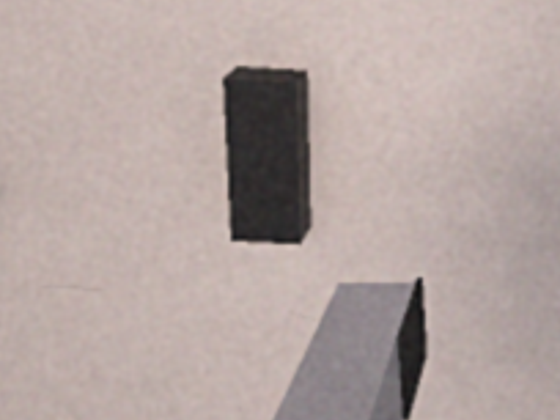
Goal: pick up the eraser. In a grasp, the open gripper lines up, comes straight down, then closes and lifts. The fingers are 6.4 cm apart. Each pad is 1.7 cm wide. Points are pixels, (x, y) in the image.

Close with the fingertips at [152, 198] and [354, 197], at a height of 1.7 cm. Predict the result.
The fingers miss it, and close on air.
